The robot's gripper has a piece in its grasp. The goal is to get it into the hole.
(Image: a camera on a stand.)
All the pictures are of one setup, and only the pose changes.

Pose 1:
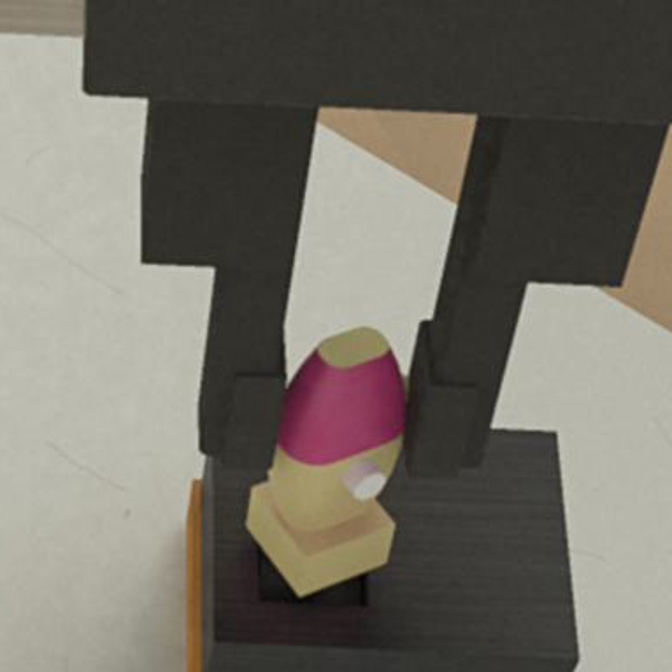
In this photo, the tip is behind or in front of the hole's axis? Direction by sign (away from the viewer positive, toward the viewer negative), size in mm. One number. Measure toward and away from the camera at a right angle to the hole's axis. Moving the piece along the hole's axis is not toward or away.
0.0

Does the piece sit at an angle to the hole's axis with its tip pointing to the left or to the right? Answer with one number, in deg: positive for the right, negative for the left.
+2

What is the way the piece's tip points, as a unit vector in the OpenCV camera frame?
[-0.03, 0.68, 0.73]

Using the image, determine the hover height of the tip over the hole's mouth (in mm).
2.7 mm

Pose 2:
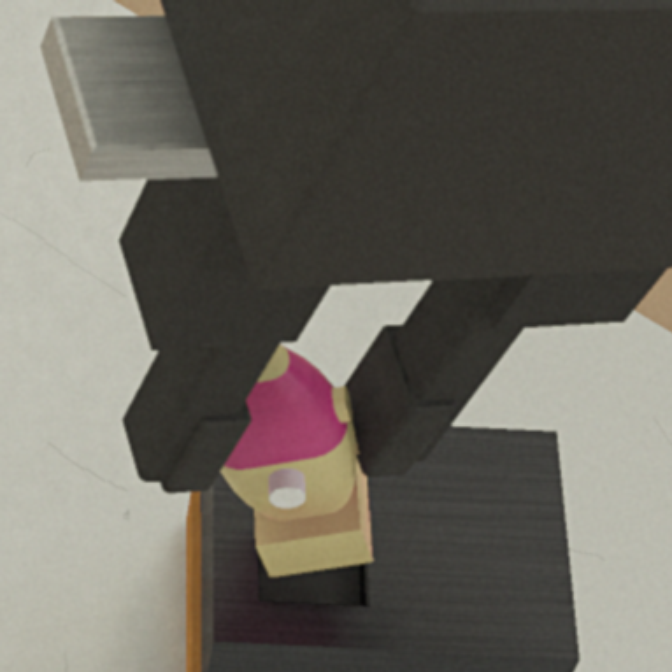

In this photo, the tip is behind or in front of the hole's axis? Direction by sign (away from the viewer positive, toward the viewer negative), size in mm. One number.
+0.2

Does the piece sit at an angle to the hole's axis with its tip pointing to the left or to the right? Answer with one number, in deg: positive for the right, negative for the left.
+20

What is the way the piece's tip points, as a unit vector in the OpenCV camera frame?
[0.32, 0.55, 0.78]

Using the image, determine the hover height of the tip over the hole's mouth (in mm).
8.0 mm

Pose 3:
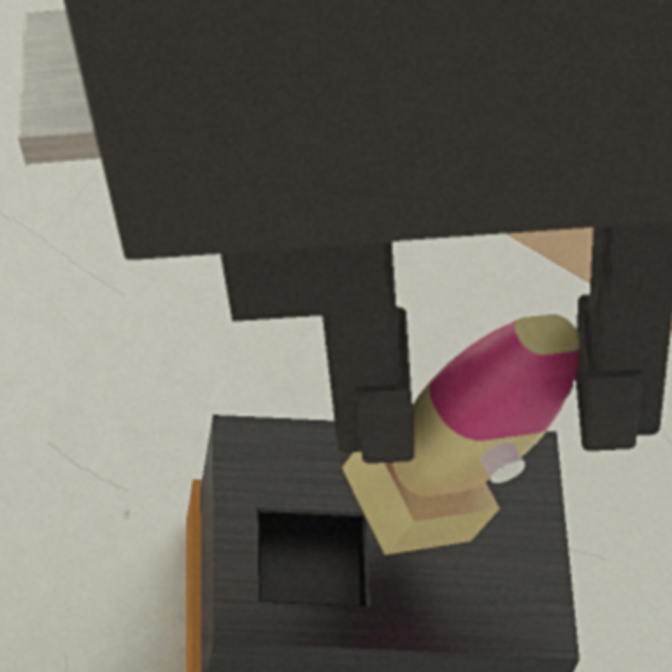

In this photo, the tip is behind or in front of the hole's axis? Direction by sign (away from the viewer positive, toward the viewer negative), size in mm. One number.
+3.9

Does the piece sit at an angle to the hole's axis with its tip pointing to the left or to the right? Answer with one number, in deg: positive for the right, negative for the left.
-16

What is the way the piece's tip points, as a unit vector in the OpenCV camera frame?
[-0.33, 0.56, 0.76]

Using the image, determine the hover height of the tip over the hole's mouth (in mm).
14.2 mm

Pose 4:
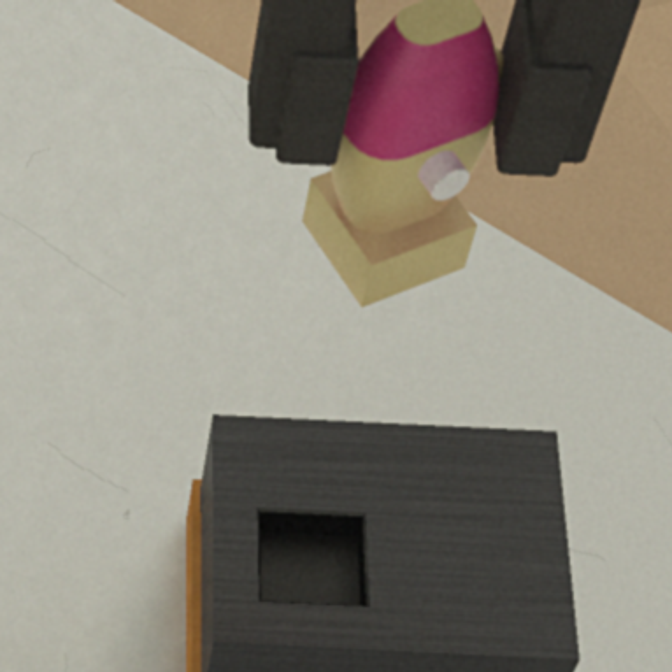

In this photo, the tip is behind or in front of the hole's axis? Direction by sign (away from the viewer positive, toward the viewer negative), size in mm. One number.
+6.0

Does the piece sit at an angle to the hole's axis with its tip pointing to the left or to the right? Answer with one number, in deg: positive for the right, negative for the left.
0

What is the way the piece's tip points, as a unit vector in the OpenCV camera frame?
[-0.02, 0.54, 0.84]

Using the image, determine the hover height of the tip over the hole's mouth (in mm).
68.1 mm

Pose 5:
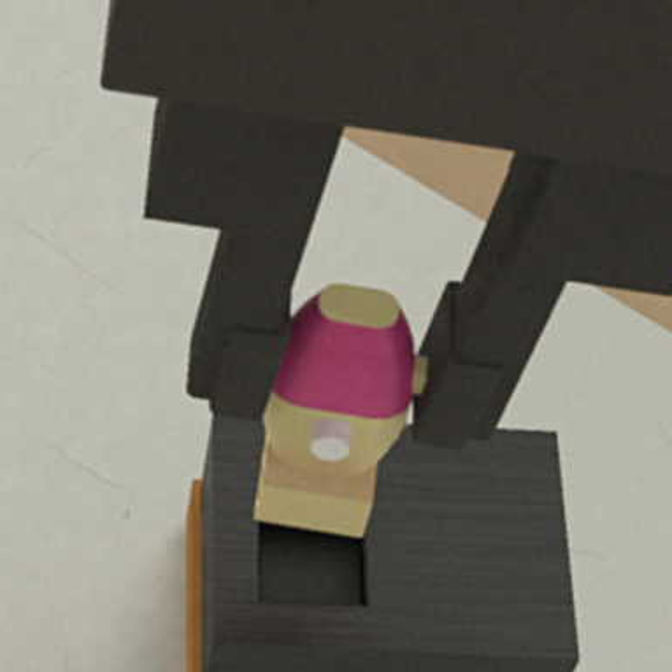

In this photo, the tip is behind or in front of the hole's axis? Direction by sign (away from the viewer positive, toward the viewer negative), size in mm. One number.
-4.1

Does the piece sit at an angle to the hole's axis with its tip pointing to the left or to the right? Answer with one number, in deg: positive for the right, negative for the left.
0

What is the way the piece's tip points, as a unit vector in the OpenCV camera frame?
[-0.03, 0.55, 0.83]

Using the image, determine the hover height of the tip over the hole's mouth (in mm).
25.2 mm

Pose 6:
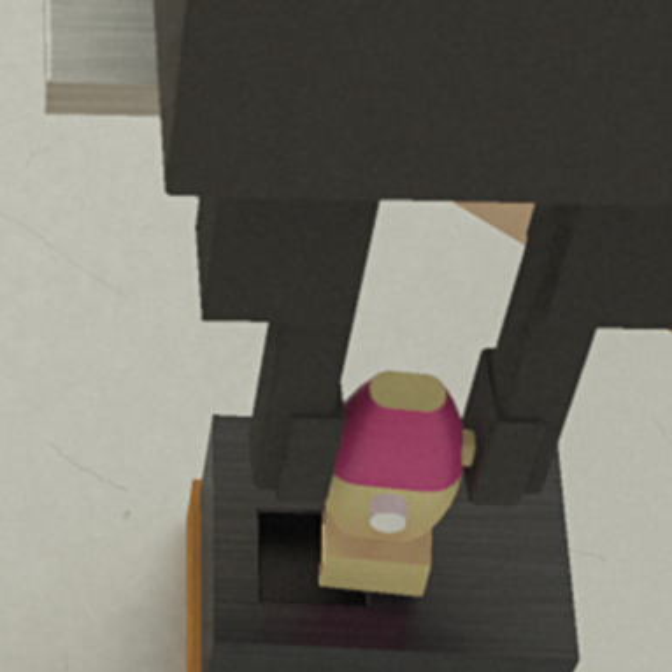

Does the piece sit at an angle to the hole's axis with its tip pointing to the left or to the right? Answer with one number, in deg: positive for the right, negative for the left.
+2

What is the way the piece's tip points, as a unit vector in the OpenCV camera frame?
[0.01, 0.54, 0.84]

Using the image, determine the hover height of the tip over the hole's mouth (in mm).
2.4 mm

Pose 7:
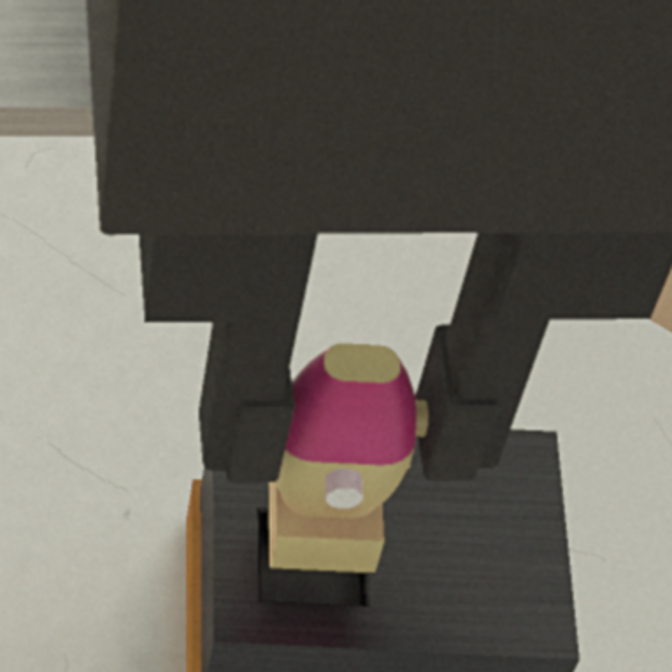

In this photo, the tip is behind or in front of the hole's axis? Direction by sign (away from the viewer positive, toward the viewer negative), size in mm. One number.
+0.1

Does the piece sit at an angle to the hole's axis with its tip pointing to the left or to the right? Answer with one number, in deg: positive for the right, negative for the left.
0

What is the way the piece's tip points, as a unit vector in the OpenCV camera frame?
[-0.02, 0.55, 0.84]

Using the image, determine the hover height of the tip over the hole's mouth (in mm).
8.2 mm

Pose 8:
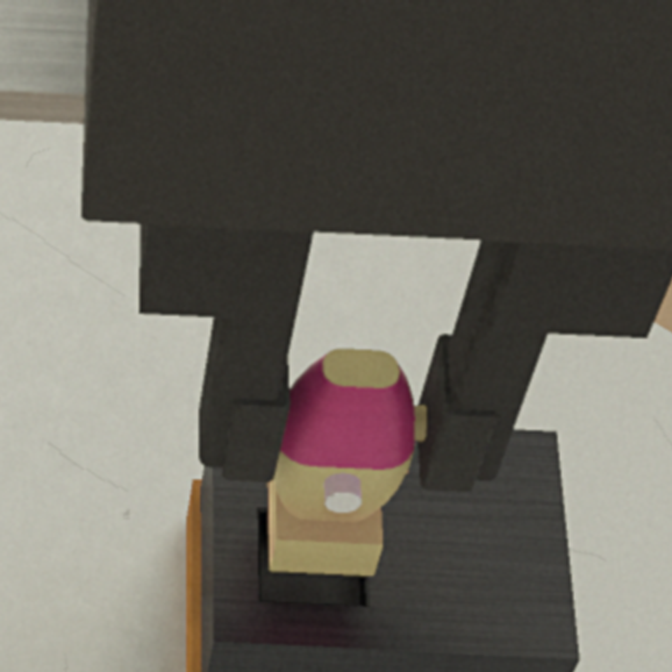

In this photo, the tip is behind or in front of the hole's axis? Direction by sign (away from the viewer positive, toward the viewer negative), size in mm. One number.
0.0

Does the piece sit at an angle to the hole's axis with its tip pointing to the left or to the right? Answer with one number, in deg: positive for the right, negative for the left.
0

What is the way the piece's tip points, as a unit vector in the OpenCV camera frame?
[-0.02, 0.54, 0.84]

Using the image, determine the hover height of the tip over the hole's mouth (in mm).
7.5 mm
